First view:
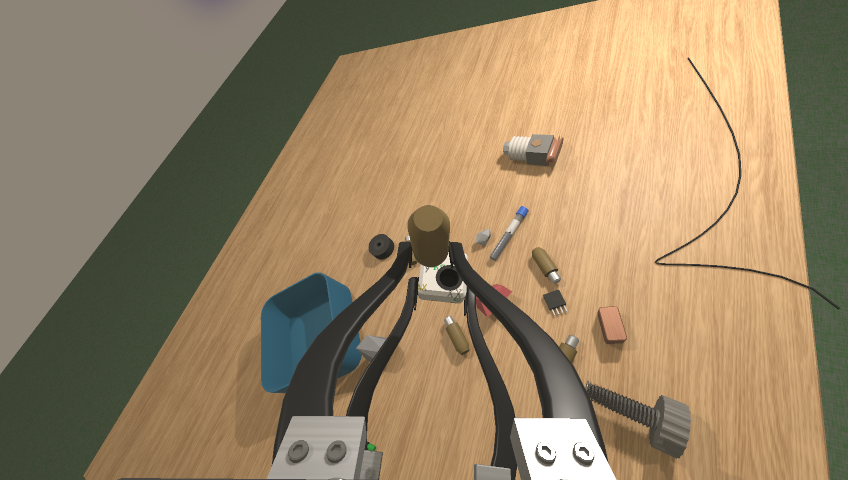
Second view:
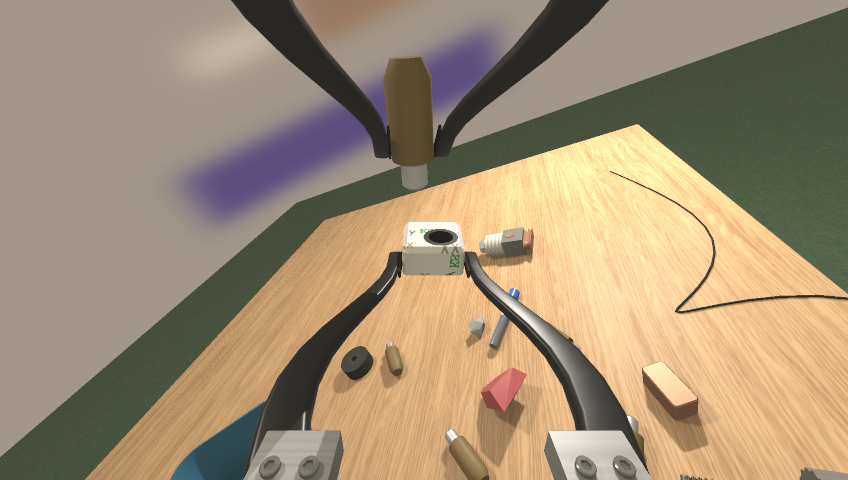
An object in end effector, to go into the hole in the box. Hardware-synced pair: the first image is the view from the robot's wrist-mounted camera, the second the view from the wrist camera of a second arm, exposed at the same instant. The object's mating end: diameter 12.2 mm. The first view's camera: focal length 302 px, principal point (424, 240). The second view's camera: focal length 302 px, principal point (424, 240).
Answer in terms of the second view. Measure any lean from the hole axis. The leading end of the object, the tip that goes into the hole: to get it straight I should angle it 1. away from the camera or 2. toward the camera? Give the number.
2

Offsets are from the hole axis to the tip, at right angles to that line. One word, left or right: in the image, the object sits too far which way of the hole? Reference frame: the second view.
left

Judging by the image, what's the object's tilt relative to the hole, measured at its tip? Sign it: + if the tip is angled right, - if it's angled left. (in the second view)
2.9°

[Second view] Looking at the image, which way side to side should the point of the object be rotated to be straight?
Left

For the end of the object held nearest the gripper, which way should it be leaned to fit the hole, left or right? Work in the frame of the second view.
right
